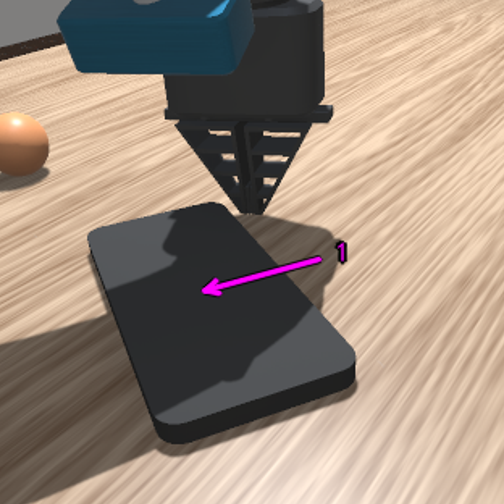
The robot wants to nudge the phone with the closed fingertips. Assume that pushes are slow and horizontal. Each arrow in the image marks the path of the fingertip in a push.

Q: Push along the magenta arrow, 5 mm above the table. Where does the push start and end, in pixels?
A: From (319, 259) to (205, 290)

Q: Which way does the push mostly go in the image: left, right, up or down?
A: left

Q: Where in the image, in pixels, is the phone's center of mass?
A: (198, 292)

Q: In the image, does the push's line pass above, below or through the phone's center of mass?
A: Through it

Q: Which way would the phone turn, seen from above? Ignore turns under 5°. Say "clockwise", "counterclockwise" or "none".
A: none
